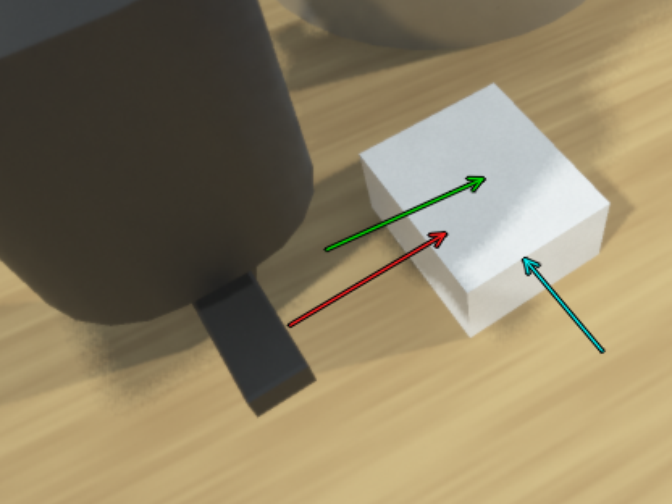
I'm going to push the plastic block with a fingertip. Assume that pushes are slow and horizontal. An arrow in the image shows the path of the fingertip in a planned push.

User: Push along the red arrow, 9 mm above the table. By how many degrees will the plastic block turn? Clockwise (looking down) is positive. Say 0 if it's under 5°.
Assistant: 0
